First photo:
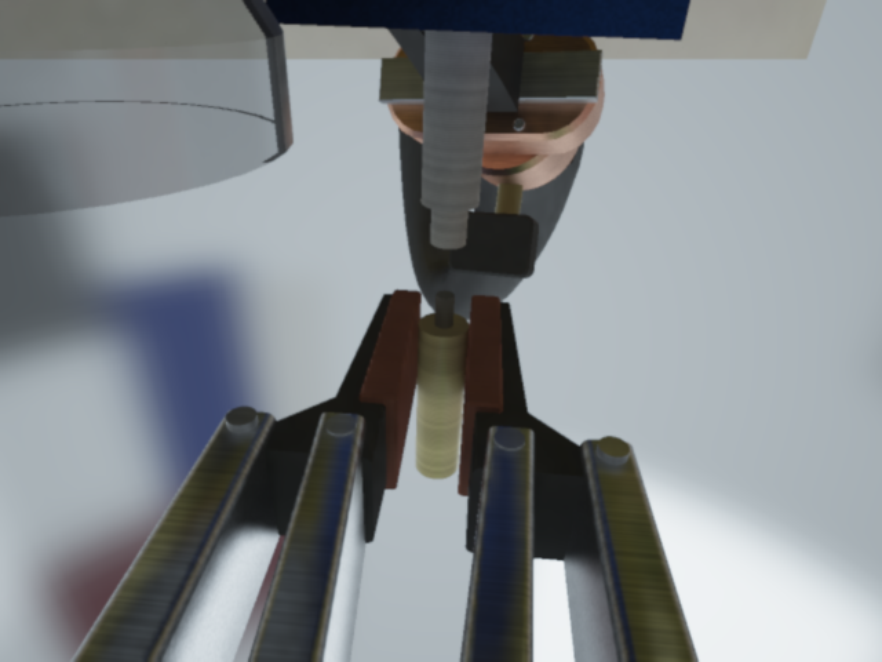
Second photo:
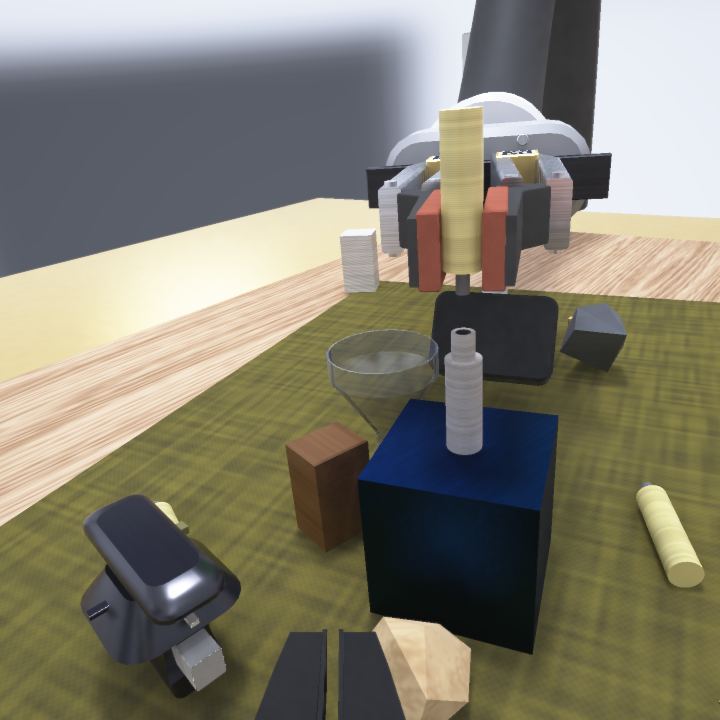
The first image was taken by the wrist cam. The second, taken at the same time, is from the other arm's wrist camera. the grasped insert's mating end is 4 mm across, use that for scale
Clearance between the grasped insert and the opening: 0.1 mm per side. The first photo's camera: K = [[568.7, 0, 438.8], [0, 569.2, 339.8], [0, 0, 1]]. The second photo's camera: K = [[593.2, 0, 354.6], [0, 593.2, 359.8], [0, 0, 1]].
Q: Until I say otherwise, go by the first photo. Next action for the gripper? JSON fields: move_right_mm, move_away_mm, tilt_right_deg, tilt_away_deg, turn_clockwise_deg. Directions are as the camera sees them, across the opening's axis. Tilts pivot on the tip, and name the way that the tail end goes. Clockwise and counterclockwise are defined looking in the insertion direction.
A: {"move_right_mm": 0.0, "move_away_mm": 0.0, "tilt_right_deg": 0, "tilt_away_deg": 0, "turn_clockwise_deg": 0}
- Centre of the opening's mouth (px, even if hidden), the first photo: (448, 242)
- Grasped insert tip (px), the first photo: (445, 294)
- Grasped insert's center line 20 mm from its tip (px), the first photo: (441, 372)
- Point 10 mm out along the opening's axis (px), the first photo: (445, 287)
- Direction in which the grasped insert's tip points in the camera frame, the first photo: [0.04, -0.85, -0.53]
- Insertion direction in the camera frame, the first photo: [0.04, -0.85, -0.53]
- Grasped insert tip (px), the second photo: (462, 293)
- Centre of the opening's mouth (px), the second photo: (463, 332)
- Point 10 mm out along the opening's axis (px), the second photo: (462, 299)
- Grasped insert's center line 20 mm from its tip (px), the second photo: (462, 222)
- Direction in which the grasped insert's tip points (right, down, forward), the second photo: [0.08, 0.91, 0.40]
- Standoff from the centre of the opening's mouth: 12 mm
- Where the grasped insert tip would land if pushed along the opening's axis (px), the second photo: (463, 332)
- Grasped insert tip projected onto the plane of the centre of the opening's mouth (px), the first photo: (448, 242)
